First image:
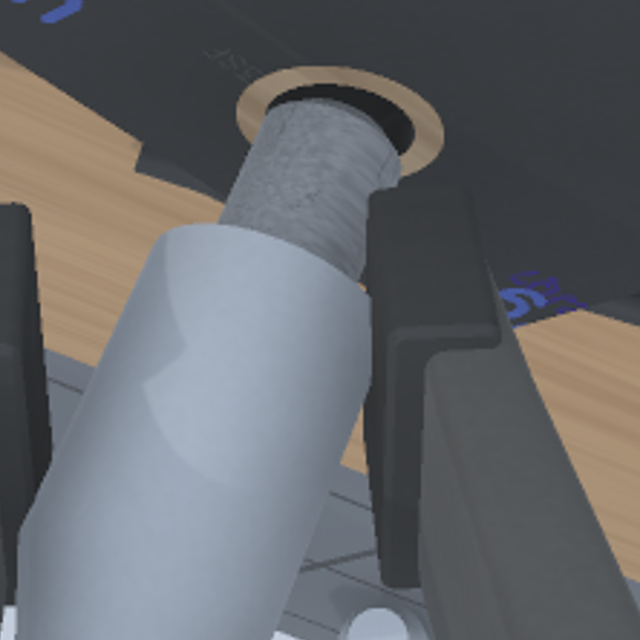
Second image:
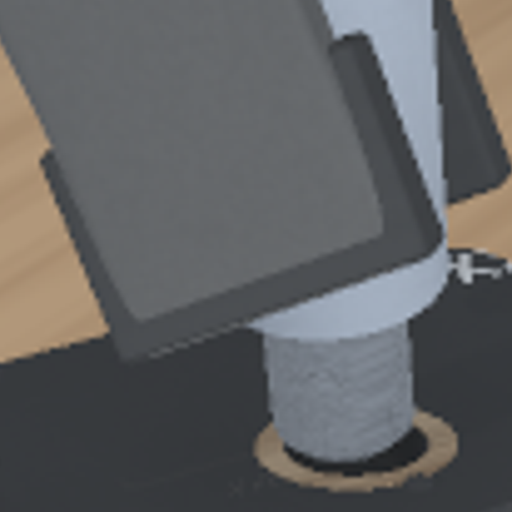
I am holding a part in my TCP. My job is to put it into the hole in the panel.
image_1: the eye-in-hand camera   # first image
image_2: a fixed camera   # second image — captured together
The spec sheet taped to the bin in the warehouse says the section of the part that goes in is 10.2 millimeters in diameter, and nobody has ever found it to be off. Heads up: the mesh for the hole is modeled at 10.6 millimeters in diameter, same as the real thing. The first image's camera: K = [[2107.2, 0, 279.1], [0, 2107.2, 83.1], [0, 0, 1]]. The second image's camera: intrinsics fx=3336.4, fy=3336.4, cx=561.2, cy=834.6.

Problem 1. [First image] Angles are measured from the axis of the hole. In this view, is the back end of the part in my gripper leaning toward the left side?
Yes

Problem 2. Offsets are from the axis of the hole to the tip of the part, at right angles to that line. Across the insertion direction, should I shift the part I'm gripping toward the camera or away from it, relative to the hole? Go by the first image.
I should shift it away from the camera.

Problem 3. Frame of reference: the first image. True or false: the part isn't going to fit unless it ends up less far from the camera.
False
